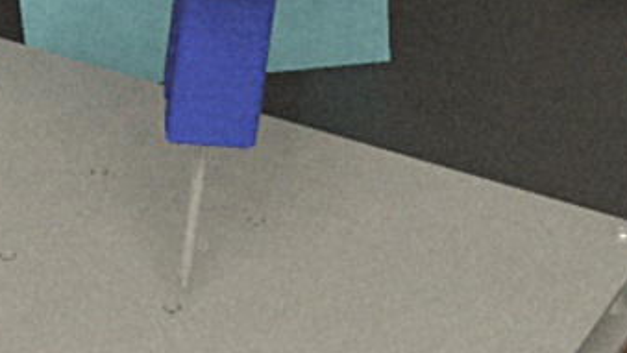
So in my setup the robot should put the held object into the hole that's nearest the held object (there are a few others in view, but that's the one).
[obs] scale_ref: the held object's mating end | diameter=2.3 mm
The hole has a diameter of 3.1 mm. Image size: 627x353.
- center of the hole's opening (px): (171, 307)
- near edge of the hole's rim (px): (171, 312)
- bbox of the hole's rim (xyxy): [162, 302, 181, 312]
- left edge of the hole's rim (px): (162, 307)
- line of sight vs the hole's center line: 56.0°
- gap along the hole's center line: 5.3 mm
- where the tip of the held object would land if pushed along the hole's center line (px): (181, 315)
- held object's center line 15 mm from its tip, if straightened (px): (187, 212)

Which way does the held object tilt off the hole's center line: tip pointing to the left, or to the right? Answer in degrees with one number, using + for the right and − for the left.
-3.9

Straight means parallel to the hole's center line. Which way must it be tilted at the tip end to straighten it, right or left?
right

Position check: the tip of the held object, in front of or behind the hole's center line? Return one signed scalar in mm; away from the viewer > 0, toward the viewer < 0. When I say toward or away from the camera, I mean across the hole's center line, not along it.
-2.1

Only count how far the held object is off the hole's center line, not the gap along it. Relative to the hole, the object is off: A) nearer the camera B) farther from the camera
A

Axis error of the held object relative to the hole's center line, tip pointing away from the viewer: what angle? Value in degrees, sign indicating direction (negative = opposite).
-0.4
